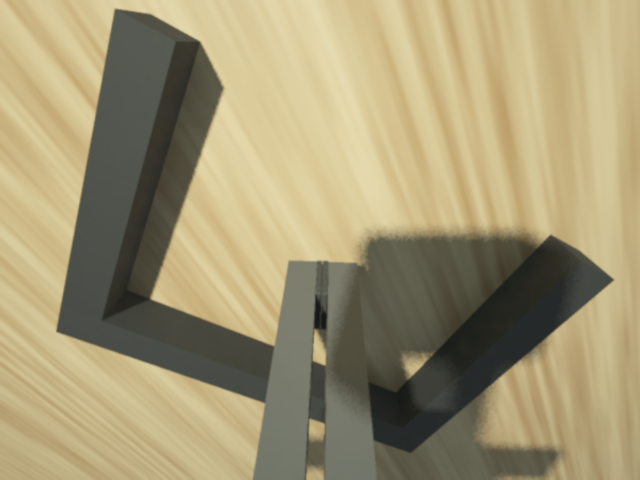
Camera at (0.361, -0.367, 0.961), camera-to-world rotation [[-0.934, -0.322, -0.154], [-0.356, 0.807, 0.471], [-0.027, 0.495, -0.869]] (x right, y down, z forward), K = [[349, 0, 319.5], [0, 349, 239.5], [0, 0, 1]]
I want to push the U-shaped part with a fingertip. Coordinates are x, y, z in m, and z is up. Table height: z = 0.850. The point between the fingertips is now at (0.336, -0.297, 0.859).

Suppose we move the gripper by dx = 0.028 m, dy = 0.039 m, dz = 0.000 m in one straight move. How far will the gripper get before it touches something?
About 0.041 m
